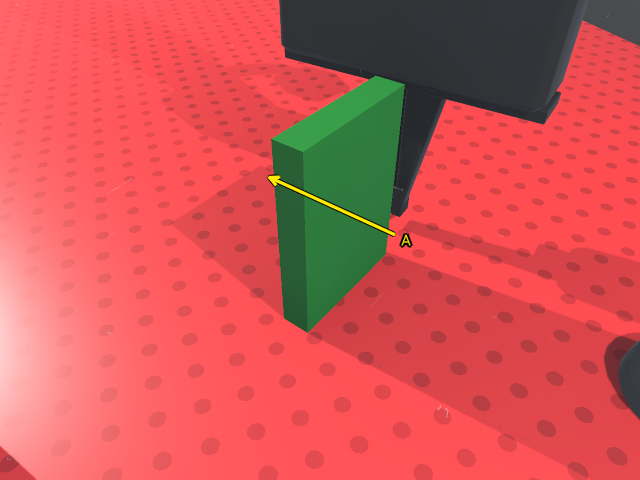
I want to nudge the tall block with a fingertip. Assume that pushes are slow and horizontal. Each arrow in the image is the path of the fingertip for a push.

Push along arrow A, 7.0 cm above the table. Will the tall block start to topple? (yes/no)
yes

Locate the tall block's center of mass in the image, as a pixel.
[340, 208]
